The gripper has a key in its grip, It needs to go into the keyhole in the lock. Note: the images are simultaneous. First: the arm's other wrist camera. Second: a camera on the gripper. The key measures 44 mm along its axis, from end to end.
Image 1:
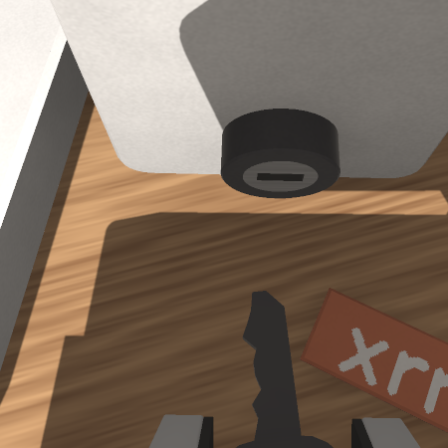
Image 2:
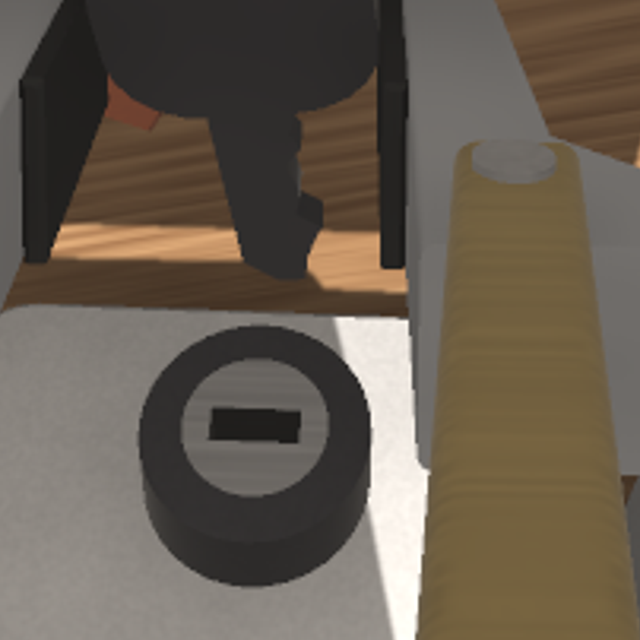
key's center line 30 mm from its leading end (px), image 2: (241, 34)
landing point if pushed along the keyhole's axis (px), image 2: (295, 402)
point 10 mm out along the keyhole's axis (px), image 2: (252, 362)
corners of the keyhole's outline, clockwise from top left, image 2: (211, 407), (301, 410), (299, 443), (207, 440)
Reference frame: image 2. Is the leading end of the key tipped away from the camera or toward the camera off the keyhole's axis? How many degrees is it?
away, 1°
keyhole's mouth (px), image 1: (280, 177)
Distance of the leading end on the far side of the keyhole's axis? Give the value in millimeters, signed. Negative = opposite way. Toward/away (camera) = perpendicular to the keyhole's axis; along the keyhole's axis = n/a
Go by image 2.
2.1
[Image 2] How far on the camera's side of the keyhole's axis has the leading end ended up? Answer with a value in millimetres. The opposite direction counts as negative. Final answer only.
-2.1
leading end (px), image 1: (259, 293)
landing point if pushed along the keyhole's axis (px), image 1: (259, 182)
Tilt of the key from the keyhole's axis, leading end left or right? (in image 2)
right
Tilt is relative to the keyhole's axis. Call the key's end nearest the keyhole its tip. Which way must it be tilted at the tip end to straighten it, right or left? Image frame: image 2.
left
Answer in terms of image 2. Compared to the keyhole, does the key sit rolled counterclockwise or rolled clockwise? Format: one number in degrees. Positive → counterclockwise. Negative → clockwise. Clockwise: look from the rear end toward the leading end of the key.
1
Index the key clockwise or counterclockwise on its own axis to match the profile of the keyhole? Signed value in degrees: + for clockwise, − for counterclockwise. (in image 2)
1
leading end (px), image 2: (292, 266)
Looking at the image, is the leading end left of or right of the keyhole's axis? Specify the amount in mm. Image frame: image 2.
right, 3.9 mm
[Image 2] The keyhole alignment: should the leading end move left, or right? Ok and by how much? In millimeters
left, 3.9 mm
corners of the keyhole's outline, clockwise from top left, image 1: (257, 172), (304, 174), (302, 181), (256, 180)
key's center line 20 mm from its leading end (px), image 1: (273, 420)
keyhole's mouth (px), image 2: (255, 425)
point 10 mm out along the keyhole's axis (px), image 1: (280, 228)
